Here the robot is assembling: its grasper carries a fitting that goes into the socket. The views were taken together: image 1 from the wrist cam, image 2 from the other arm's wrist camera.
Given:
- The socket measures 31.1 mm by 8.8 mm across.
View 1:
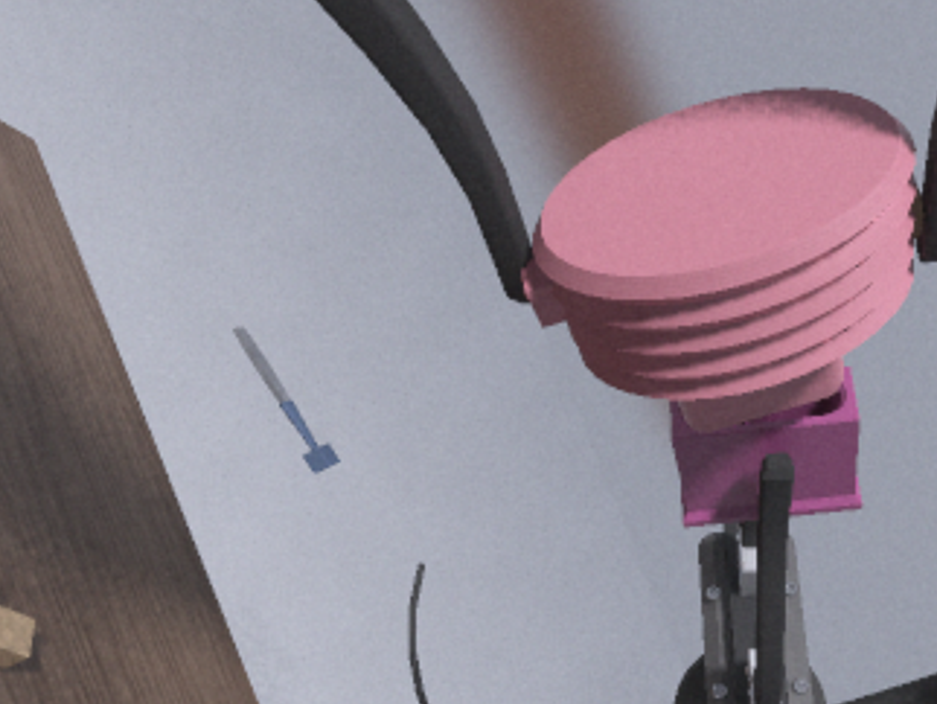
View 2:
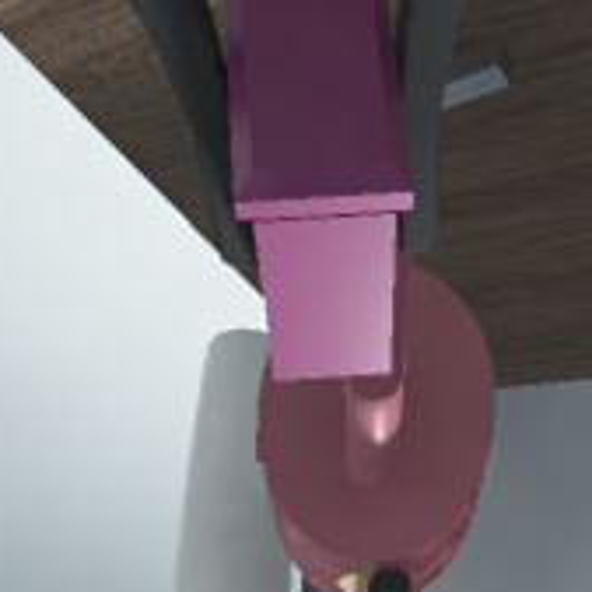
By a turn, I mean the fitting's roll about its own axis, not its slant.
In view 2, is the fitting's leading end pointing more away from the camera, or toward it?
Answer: toward

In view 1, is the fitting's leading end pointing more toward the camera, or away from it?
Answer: away

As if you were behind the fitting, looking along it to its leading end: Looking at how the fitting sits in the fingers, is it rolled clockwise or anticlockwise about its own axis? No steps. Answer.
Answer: anticlockwise

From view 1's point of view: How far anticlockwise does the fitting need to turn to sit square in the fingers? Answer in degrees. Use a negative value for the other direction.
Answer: -9.0
